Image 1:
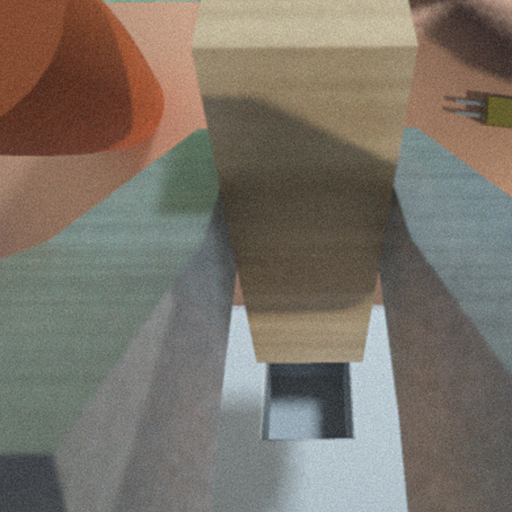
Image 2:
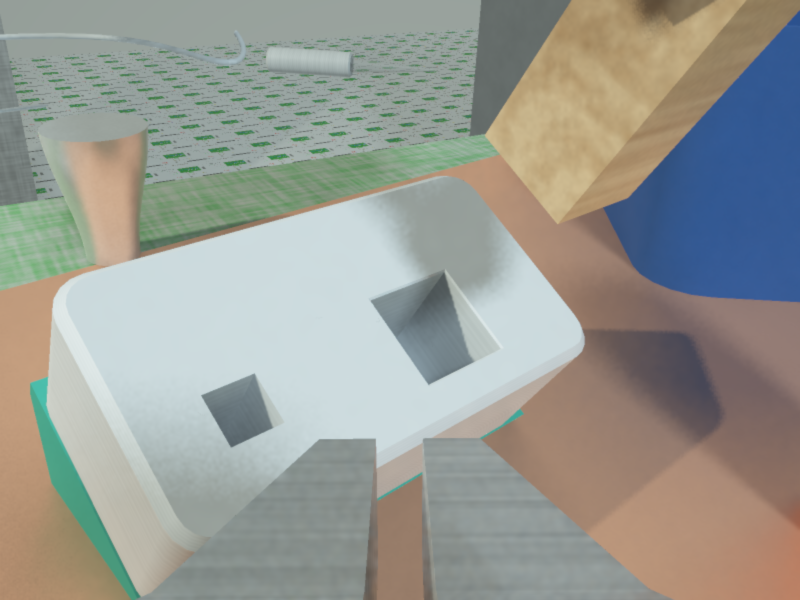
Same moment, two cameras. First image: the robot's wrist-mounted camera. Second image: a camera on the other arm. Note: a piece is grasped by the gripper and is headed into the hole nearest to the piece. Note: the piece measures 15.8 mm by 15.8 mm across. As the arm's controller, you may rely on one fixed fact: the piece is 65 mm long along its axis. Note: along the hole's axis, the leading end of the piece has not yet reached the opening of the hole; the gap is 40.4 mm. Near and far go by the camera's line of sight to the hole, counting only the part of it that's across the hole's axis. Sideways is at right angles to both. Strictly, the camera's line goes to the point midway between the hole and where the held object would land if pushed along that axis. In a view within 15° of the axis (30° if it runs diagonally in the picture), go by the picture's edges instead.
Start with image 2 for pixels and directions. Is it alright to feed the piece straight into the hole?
Yes. It's lined up and straight, so push it straight in.
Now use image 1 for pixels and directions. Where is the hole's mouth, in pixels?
[307, 385]
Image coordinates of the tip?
[309, 307]
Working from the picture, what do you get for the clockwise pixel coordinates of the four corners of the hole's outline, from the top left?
[265, 339], [347, 338], [353, 438], [261, 438]
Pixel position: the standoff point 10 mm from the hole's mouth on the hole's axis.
[306, 370]
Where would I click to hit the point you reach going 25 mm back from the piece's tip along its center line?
[308, 229]
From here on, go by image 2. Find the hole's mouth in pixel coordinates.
[437, 324]
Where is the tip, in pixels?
[557, 167]
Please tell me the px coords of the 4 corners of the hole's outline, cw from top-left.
[370, 299], [444, 271], [501, 347], [429, 383]
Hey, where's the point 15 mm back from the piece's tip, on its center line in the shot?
[623, 82]
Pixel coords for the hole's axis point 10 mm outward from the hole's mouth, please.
[462, 292]
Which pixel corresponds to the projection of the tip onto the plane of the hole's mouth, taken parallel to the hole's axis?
[436, 325]
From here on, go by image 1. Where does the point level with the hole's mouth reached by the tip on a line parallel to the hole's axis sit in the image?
[309, 385]
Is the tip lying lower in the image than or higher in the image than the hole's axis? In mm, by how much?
0.1 mm higher
